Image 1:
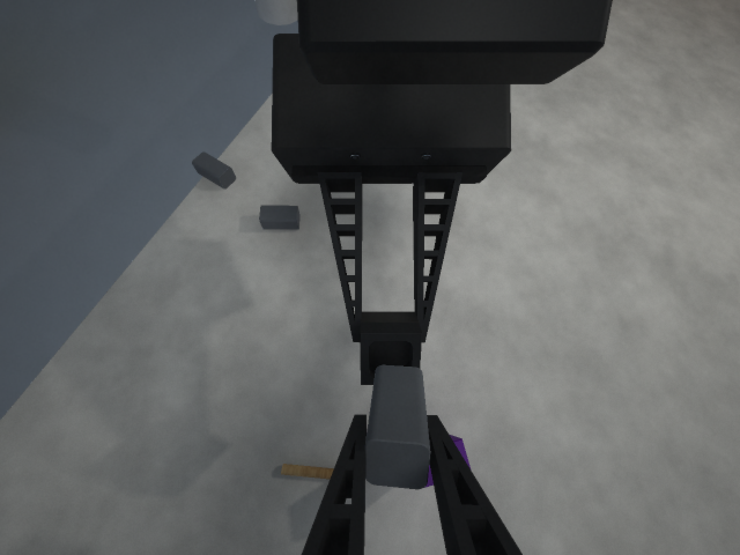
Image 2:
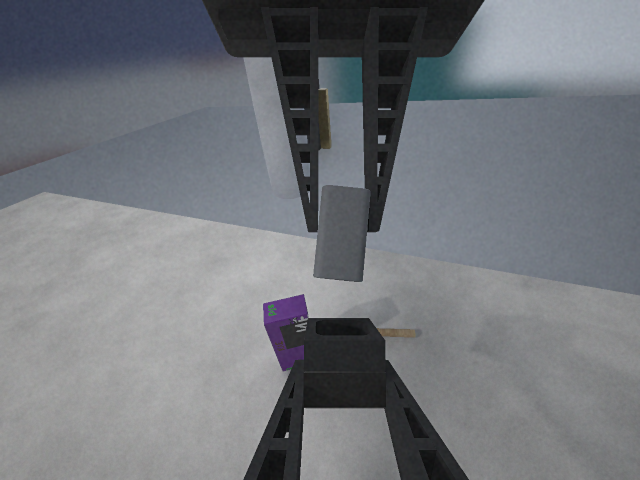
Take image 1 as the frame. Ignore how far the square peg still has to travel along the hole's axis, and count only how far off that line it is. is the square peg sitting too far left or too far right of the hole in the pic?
too far right

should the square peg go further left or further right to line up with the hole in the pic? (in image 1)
further left

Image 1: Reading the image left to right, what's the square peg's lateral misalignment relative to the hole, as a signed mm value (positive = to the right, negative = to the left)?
+2.1 mm

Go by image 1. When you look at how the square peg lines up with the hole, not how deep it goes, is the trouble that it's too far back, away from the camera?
No

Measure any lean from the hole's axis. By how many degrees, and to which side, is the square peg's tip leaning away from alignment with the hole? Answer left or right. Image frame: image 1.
6 degrees, right

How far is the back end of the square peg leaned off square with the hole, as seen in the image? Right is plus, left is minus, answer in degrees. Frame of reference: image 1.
-6°

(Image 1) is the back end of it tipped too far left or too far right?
left
